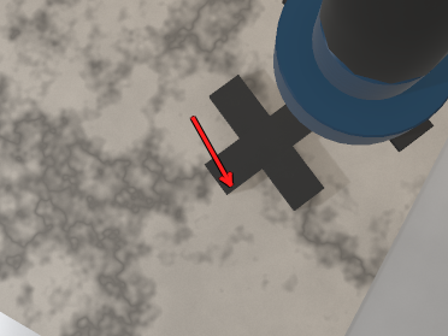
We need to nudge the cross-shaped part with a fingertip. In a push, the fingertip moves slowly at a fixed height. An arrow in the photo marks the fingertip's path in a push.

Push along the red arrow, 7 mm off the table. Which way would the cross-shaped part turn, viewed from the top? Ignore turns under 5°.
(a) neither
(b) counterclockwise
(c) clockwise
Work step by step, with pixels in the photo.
The push goes from (193, 118) to (230, 184).
In the photo, it goes mostly down.
The center of mass is at (266, 142).
The push's line passes left of the center of mass.
Pushing down, left of the center of mass, turns it counterclockwise.
Answer: b
